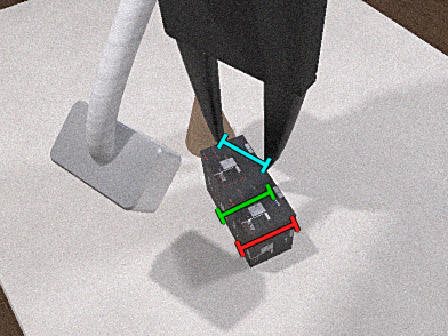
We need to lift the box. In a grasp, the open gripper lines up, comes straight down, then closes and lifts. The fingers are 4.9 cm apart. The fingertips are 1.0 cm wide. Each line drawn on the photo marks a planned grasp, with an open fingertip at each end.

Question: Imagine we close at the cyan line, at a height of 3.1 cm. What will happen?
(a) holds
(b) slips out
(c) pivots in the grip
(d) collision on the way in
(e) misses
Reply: b
